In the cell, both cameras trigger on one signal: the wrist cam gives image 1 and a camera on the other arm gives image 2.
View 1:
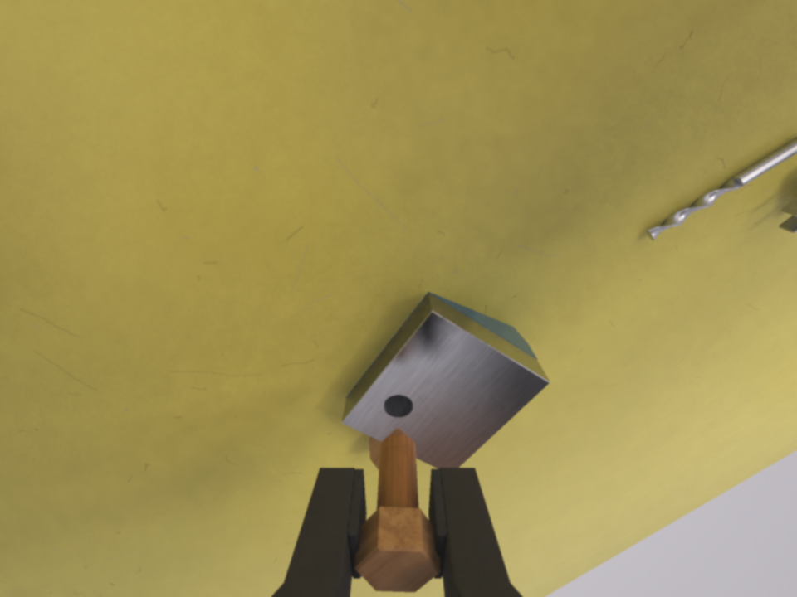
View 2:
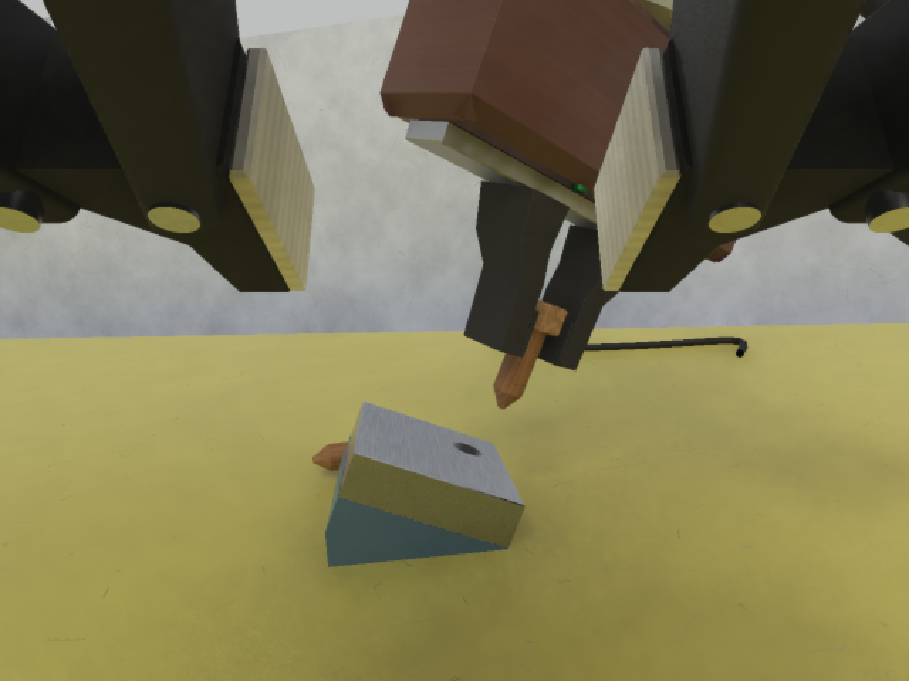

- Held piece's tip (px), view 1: (397, 431)
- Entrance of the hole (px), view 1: (398, 406)
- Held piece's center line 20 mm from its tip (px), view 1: (397, 490)
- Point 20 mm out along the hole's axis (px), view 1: (398, 451)
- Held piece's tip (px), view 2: (500, 407)
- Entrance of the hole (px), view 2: (467, 449)
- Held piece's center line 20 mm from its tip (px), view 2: (522, 353)
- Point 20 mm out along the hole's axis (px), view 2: (487, 396)
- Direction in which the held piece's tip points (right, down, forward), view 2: [-0.35, 0.93, 0.12]
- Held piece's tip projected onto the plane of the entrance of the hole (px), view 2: (481, 458)
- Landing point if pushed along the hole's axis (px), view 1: (397, 390)
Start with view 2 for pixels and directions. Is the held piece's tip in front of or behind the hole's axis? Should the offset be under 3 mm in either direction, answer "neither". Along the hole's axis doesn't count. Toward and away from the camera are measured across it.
In front
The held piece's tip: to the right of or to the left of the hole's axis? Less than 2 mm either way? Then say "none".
Right
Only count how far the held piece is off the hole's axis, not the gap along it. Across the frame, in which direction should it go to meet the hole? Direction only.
left
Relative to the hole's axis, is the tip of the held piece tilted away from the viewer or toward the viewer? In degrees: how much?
0.4° away
